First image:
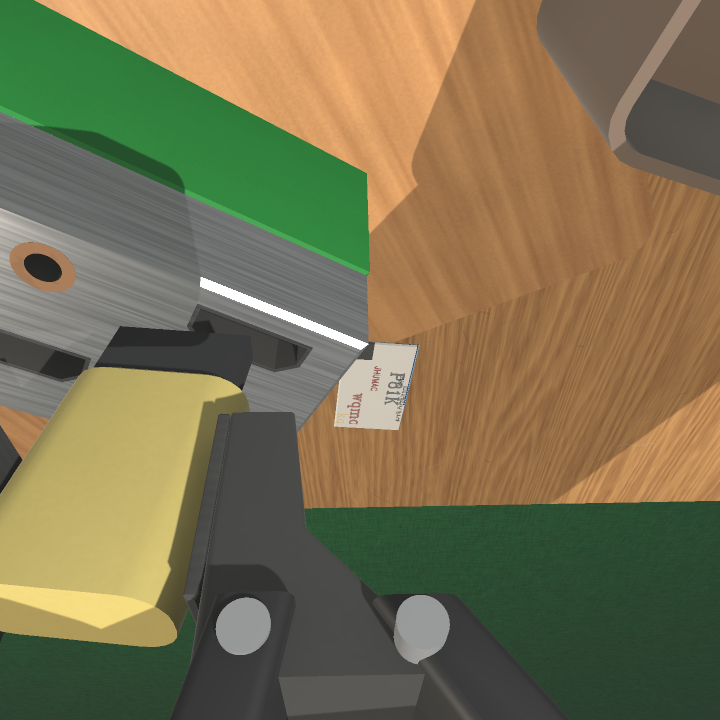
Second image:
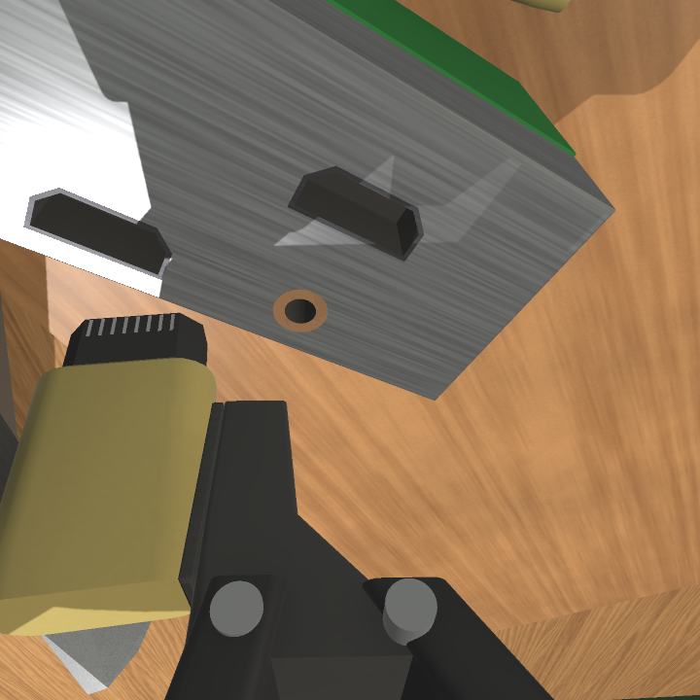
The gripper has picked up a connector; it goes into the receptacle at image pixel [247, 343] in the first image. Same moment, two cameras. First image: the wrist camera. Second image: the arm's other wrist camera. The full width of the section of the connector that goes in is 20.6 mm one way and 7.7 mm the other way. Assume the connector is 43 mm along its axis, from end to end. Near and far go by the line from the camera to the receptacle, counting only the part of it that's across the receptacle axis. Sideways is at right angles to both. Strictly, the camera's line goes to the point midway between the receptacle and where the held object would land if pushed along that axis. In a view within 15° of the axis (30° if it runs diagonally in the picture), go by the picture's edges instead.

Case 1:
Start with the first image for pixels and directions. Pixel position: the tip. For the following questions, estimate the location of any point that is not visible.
[189, 348]

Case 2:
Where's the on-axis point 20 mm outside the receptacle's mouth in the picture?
[232, 428]

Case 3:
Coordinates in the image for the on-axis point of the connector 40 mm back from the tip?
[76, 585]

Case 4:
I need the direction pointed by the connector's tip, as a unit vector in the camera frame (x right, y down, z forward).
[0.09, -0.65, 0.75]

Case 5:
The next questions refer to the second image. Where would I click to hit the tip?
[139, 332]

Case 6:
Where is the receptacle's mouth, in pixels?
[102, 232]

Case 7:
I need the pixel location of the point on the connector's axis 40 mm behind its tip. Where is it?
[99, 579]

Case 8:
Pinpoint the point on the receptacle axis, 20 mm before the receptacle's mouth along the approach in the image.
[61, 307]

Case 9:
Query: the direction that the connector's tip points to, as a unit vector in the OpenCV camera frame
[-0.14, -0.73, 0.67]

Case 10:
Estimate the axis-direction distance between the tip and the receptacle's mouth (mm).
12.6 mm

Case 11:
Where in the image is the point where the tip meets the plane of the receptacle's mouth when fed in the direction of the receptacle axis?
[155, 286]

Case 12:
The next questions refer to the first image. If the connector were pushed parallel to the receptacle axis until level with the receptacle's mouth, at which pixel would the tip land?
[203, 297]

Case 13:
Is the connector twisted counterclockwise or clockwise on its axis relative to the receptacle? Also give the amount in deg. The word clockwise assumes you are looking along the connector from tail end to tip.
Counterclockwise, 28.2°

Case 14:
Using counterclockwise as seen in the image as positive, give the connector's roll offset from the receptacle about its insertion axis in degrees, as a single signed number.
28.2

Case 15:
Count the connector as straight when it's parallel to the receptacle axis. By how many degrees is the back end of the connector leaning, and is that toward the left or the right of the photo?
6.6°, toward the left.

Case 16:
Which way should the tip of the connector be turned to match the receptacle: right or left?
Left

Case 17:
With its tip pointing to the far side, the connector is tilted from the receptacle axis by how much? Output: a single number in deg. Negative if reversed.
3.0

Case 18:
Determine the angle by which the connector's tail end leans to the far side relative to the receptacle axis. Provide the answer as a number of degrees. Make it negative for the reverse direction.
-3.0

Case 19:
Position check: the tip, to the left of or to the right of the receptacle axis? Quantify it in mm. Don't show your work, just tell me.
Left, 9.3 mm

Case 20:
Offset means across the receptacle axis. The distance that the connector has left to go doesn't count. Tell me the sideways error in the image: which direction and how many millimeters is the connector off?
Left, 9.3 mm

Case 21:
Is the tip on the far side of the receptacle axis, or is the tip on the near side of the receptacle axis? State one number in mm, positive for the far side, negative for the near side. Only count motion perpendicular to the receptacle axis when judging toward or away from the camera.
-8.6

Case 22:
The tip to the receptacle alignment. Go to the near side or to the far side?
Far side
